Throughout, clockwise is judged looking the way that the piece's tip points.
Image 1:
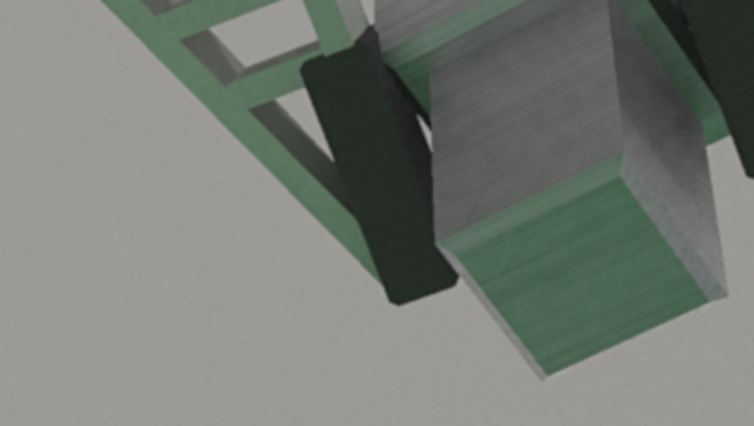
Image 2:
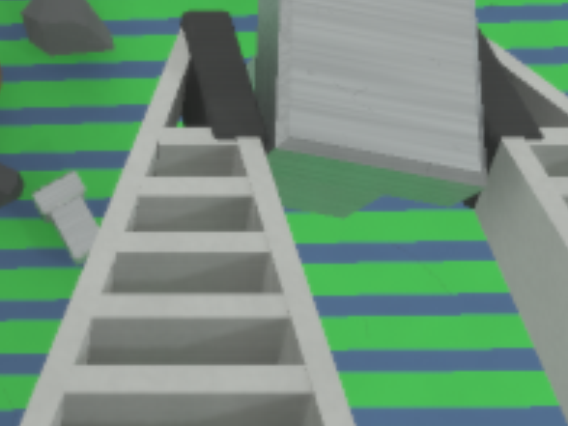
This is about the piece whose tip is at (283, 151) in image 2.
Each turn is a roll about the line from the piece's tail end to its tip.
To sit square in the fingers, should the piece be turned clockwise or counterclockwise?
counterclockwise

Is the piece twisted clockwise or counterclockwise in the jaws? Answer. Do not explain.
clockwise
